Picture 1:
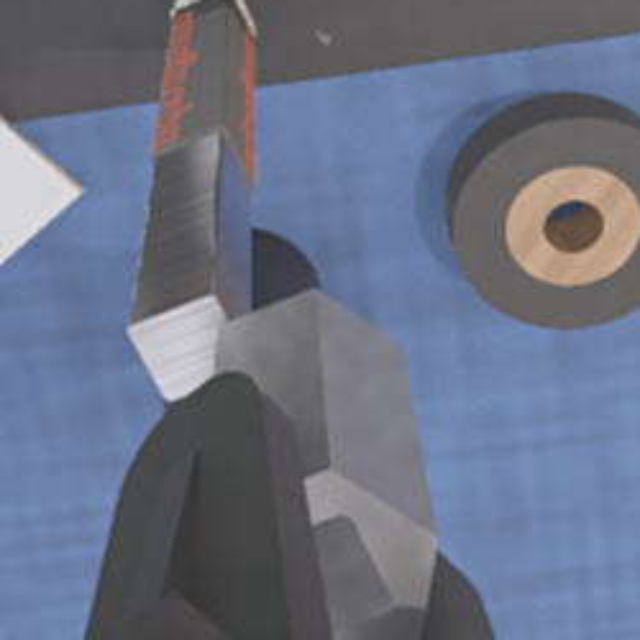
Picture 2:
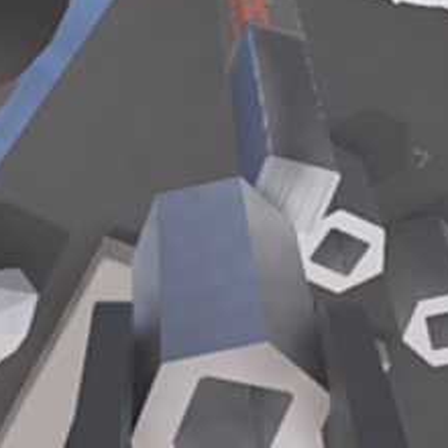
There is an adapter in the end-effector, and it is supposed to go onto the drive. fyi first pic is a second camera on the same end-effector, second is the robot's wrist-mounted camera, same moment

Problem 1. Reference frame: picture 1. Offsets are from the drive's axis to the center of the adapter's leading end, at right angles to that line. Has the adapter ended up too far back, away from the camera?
Yes

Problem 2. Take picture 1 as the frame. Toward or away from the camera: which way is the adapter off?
Away from the camera

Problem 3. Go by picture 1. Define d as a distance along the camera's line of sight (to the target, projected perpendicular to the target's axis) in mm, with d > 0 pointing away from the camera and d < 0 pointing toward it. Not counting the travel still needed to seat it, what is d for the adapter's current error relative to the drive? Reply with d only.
3.0

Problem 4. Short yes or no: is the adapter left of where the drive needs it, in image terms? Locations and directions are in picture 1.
No

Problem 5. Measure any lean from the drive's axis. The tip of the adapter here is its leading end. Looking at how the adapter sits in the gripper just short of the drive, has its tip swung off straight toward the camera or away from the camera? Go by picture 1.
Its tip has swung 3° away from the camera.
